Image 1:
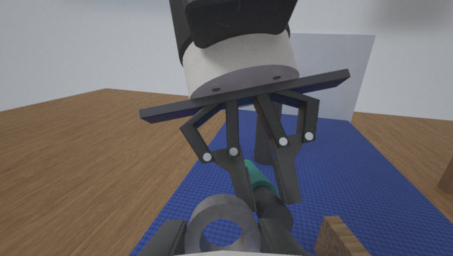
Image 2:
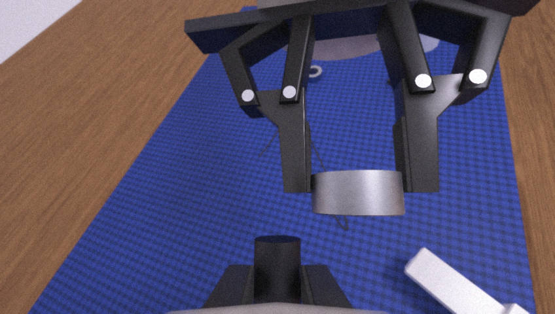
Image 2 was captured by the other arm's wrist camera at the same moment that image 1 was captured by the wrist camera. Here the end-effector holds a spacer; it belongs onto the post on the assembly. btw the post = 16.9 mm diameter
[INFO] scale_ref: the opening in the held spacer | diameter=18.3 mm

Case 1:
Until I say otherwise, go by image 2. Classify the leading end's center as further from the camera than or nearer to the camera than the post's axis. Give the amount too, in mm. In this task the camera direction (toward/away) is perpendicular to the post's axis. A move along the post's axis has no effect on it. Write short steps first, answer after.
Image 2: leading end at x=355, y=213, post at x=277, y=238
Image 1: leading end at x=222, y=226, post at x=277, y=221
Let g be the gap along the axis, d the offset away from image 2's camera, and s the offset to the right in image 2
s ≈ 27.6 mm
In image 2 it looks 8.3 mm out along the axis: 0.99 g + 0.16 d - 0.02 s = 8.3
In image 1 it looks -10.0 mm out along the axis: 0.48 g + 0.77 d - 0.42 s = -10.0
Solving: g = 9.6 mm, d = -3.9 mm
So: Nearer, 3.9 mm
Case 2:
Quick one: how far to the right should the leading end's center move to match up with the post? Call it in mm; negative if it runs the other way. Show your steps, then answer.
Leading end at x=355, y=213, post at x=277, y=238
Gap along the axis ≈ 9.7 mm
Pushed straight on, it lands at x=357, y=242
Its miss has a component of 79.8 px to the right
Scale that way ≈ 2.89 px/mm
Offset = 79.8 / 2.89 = 27.6 mm
So: -27.6
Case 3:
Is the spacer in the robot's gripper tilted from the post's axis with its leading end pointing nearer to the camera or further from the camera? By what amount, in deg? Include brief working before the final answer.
Leading end at x=355, y=213
10 mm back along its center line: x=354, y=183
If it were straight, that would be at x=354, y=183
The difference has a component of 0.0 px further from the camera
At about 0.49 px/mm, that's 0.0 / 0.49 = 0.0 mm
Its tail end leans asin(0.0 / 10) = 0° that way
So: 0°
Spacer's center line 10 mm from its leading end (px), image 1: x=222, y=238
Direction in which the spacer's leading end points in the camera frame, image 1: [-0.02, 0.01, 1.00]
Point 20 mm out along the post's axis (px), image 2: x=277, y=183
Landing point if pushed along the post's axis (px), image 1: x=222, y=217
